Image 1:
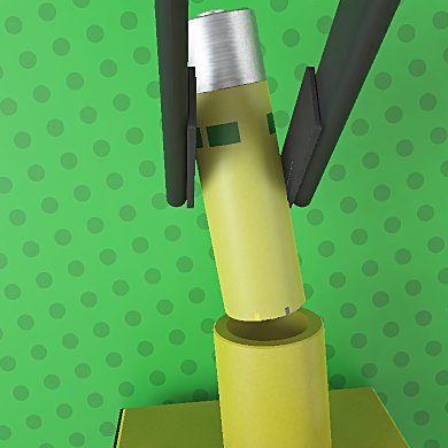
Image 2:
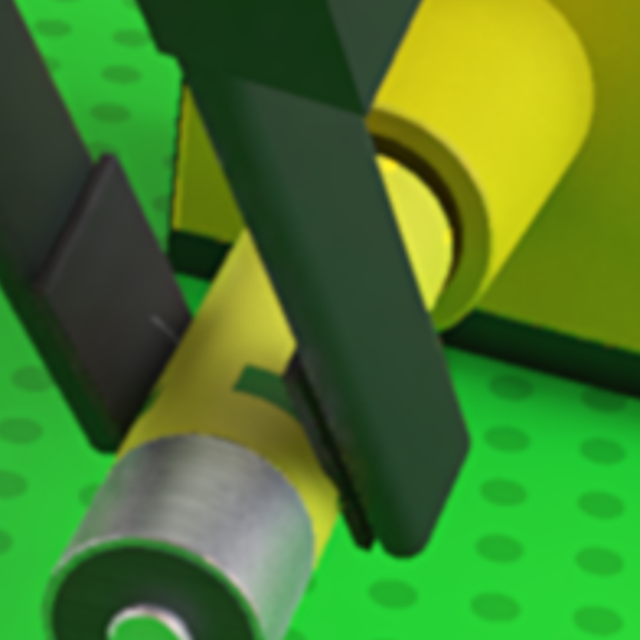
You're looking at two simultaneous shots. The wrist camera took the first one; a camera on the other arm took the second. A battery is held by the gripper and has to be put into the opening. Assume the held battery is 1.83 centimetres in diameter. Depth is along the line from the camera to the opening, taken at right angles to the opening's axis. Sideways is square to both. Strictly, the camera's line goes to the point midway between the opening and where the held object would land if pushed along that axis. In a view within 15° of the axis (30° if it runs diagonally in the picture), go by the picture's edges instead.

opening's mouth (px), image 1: (267, 323)
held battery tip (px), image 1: (265, 305)
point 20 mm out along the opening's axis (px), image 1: (261, 239)
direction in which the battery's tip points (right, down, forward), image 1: [0.19, 0.97, 0.14]
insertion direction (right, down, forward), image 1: [0.09, 0.98, 0.15]
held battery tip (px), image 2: (354, 236)
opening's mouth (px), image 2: (366, 223)
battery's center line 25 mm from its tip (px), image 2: (285, 373)
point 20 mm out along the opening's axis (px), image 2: (291, 323)
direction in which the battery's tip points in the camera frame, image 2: [0.27, -0.48, 0.83]
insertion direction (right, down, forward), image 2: [0.37, -0.46, 0.81]
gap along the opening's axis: 4.8 mm
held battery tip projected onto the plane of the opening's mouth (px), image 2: (371, 213)
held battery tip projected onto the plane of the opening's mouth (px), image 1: (266, 325)
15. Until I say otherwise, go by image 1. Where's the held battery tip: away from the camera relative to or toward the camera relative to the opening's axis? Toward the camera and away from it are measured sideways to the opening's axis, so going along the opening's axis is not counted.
toward
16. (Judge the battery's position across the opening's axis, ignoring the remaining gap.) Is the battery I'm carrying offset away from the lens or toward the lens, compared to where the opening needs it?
It's offset toward the lens.
